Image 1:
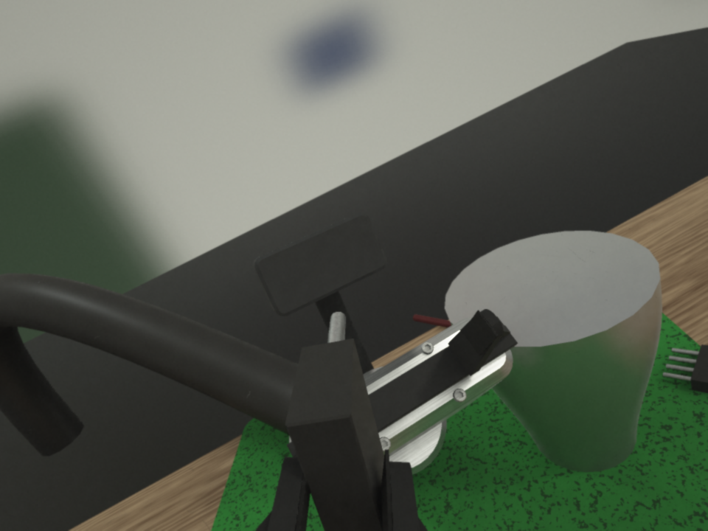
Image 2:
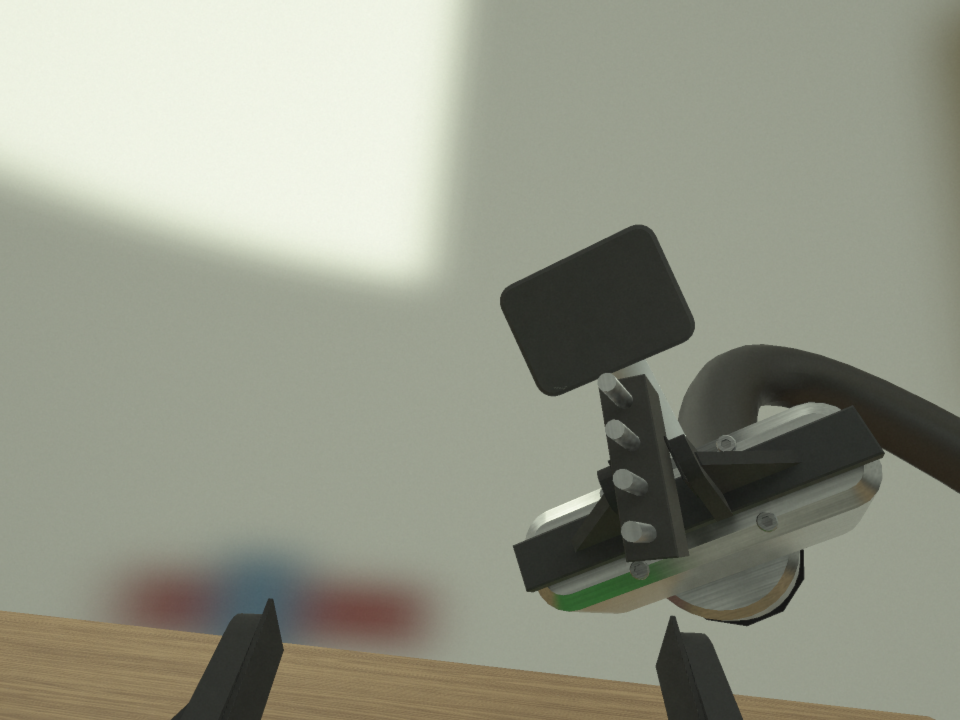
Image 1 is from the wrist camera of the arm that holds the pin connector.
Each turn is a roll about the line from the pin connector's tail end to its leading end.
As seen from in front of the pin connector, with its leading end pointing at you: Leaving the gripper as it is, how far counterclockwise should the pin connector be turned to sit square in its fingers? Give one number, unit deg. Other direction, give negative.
15
